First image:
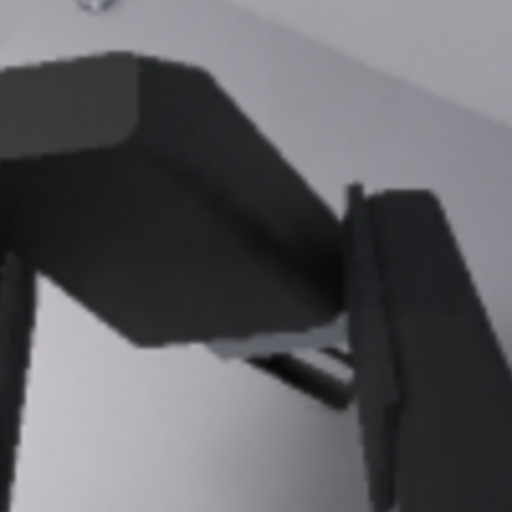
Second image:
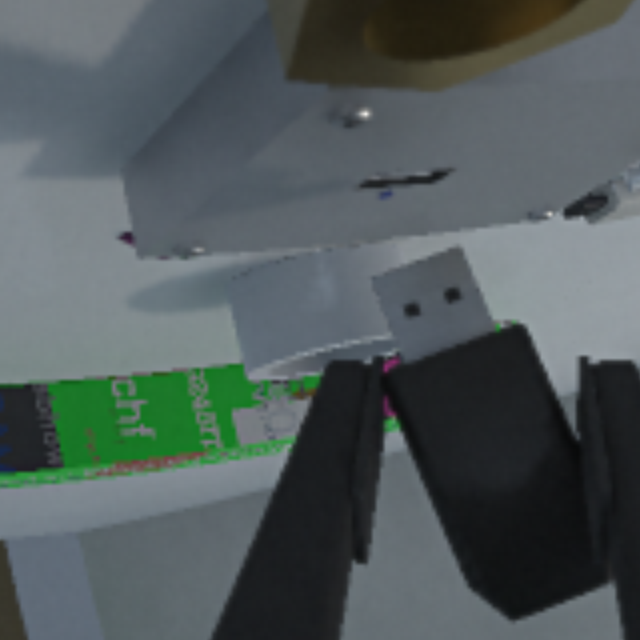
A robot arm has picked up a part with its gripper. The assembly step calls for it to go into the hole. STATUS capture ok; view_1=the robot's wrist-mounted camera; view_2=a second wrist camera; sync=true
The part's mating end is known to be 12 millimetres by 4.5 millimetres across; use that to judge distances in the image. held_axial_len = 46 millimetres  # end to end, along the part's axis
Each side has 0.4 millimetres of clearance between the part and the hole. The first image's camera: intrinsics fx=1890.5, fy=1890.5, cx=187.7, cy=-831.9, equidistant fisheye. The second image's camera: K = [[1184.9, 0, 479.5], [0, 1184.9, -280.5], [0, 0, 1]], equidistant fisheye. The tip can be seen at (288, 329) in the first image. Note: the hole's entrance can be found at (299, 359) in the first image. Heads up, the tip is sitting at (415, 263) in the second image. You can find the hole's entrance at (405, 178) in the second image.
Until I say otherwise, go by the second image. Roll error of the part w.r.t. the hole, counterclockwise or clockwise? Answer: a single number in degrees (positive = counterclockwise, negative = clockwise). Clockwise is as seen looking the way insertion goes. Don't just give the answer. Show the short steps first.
Across its tip, its midline runs from (370, 280) to (460, 246)
Matched to the hole, that would run from (376, 273) to (453, 254)
So it's rolled about 35° counterclockwise
Answer: +35
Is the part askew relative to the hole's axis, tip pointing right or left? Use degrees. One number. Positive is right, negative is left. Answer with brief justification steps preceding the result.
Tip at (415, 263)
30 mm back along its center line: (508, 481)
If it were straight, that would be at (486, 489)
The difference has a component of 23.2 px right
At about 8.43 px/mm, that's 23.2 / 8.43 = 2.8 mm
Its rear end leans asin(2.8 / 30) = 5° that way, so its tip points left
Answer: -5
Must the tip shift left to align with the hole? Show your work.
Tip at (415, 263), hole at (405, 178)
Gap along the axis ≈ 11.4 mm
Pushed straight in, it lands at (391, 181)
Its miss has a component of 14.3 px left
Scale that way ≈ 7.79 px/mm
Offset = 14.3 / 7.79 = 1.8 mm
Answer: no
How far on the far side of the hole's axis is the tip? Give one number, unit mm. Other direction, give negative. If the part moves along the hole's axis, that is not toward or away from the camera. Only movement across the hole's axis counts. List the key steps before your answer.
The second image: tip at (415, 263), hole at (405, 178)
The first image: tip at (288, 329), hole at (299, 359)
Let g be the gap along the axis, d the offset away from the second image's camera, and s the offset to the right in the second image
s ≈ -1.8 mm
In the second image it looks 10.8 mm out along the axis: 0.96 g + 0.27 d = 10.8
In the first image it looks 2.6 mm out along the axis: 0.36 g + 0.74 d + 0.57 s = 2.6
Solving: g = 11.4 mm, d = -0.7 mm
Answer: -0.7
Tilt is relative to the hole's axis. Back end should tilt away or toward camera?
toward
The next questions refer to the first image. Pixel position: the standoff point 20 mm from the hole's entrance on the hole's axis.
(238, 296)
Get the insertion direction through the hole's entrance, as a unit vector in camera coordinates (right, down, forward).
[0.29, 0.76, 0.58]
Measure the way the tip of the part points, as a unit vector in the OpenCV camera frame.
[0.38, 0.76, 0.53]
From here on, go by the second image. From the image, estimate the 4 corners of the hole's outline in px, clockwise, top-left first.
(354, 189), (373, 174), (456, 168), (435, 182)
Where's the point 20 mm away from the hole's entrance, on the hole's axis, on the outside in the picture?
(449, 324)
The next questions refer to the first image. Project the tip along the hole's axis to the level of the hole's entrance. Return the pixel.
(320, 363)
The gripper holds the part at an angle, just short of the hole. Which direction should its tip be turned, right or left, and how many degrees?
Left, 5 degrees
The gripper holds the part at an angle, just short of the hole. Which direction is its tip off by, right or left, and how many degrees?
Right, 5 degrees
